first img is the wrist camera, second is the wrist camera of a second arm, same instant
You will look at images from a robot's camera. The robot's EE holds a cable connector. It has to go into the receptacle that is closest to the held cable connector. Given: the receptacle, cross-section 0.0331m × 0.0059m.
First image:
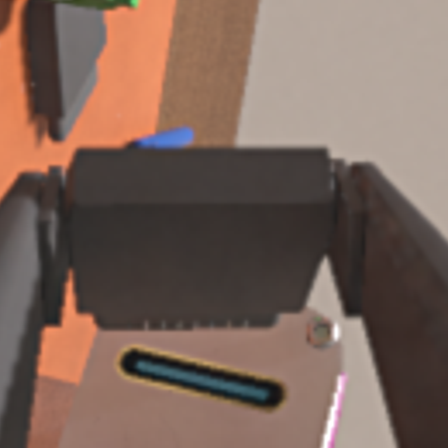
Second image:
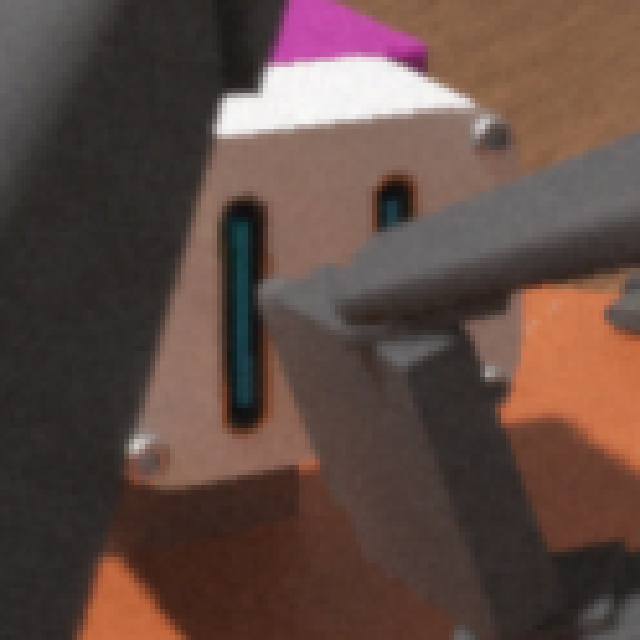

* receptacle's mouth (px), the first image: (201, 378)
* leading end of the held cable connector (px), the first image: (186, 316)
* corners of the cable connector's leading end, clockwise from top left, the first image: (94, 302), (277, 300), (279, 329), (94, 331)
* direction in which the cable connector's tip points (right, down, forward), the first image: [-0.03, 0.45, 0.89]
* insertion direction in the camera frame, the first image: [0.08, 0.48, 0.87]
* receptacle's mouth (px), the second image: (244, 316)
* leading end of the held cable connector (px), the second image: (312, 391)
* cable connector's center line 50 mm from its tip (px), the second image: (484, 488)
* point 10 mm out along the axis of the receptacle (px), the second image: (271, 338)
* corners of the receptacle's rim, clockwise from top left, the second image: (222, 205), (263, 199), (266, 424), (226, 432)
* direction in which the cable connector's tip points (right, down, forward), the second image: [-0.51, -0.01, 0.86]
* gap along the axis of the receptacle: 27.5 mm
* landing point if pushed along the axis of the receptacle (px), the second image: (236, 326)
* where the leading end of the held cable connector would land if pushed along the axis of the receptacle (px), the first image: (196, 371)

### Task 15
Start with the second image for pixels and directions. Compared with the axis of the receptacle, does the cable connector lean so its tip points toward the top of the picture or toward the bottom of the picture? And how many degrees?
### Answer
down, 7 degrees

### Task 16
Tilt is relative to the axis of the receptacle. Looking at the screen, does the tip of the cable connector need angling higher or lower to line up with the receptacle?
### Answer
Higher

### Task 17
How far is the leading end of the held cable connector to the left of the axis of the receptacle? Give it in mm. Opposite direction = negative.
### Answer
1.2

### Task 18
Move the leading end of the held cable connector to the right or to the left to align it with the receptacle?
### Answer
right

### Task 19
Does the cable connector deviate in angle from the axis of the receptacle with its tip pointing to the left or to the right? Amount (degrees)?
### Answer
0 degrees

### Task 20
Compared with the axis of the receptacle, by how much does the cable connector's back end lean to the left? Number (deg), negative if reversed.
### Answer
0

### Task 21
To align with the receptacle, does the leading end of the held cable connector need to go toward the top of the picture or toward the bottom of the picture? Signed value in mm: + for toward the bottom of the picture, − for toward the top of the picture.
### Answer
-1.3

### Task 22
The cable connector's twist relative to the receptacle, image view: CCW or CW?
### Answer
CCW

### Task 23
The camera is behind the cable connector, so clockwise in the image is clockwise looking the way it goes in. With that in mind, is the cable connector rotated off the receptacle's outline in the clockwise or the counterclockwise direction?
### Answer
It's rotated off in the counterclockwise direction.
